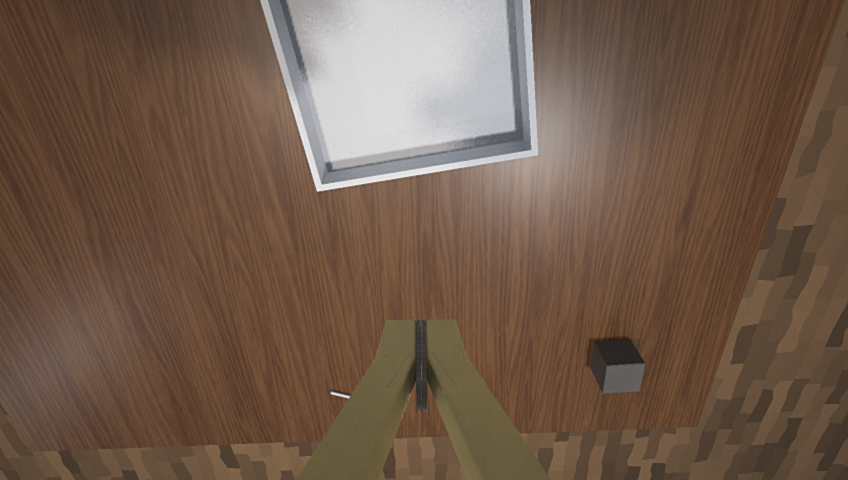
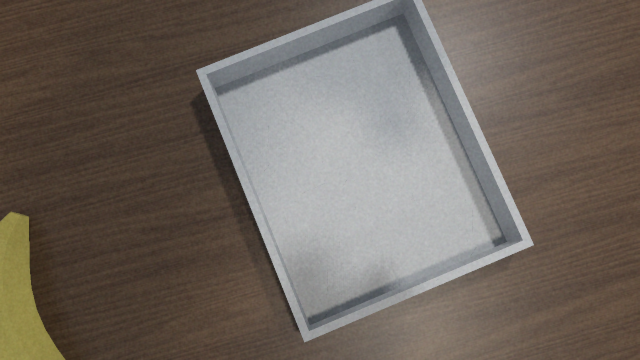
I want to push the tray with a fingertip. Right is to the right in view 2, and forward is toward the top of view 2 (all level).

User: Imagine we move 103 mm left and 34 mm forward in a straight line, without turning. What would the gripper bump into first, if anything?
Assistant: Nothing
